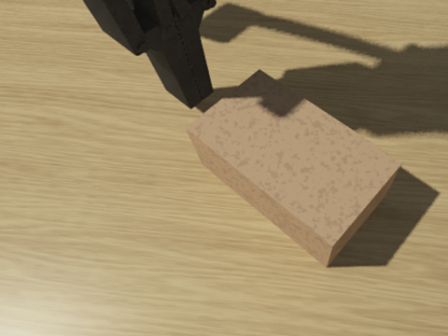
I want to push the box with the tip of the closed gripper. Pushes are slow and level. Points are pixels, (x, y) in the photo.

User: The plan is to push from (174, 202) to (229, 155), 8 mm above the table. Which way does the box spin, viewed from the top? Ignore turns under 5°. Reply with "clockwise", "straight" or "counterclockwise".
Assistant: clockwise
